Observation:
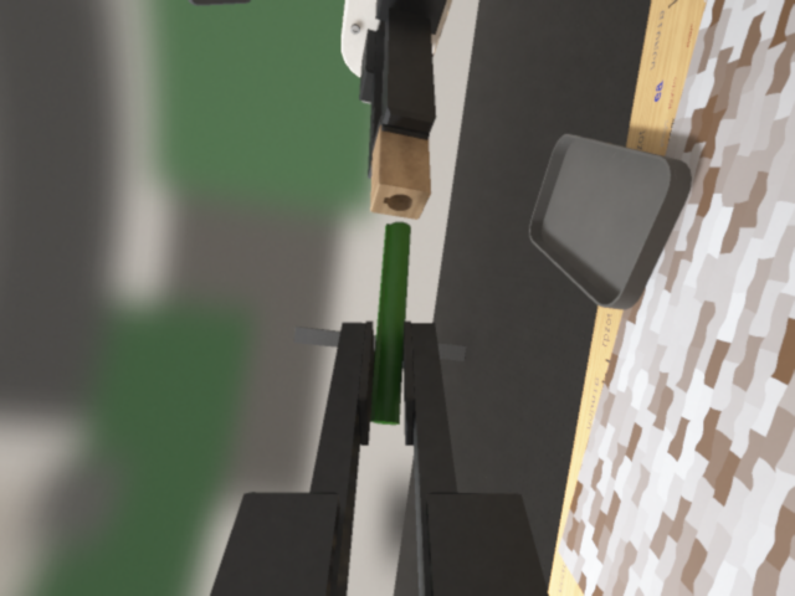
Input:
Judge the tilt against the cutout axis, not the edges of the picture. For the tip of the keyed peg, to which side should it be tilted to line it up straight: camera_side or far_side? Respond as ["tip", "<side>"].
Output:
["tip", "far_side"]

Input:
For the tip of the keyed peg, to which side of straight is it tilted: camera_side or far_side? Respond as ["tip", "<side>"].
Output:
["tip", "camera_side"]

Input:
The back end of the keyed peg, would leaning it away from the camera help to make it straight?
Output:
No

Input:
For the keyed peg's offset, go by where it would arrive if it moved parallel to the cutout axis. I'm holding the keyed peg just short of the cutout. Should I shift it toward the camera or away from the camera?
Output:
I should shift it toward the camera.

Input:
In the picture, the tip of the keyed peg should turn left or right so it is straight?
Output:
left

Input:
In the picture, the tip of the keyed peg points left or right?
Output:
right
